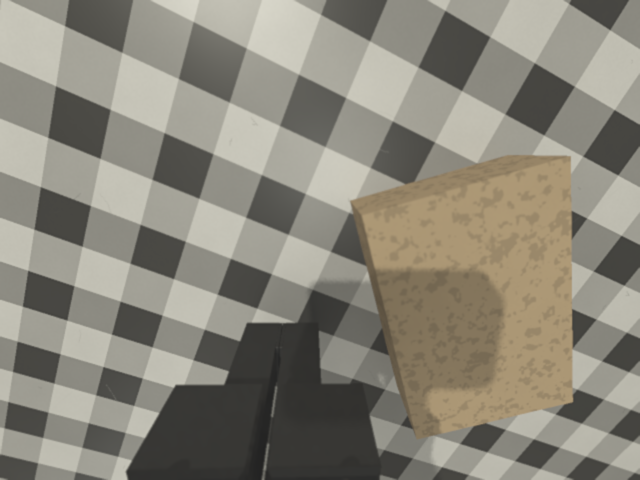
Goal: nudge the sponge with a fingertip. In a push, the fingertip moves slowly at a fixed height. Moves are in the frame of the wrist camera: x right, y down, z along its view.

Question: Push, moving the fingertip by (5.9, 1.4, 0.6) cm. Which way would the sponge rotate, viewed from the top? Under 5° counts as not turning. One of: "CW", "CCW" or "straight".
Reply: CCW
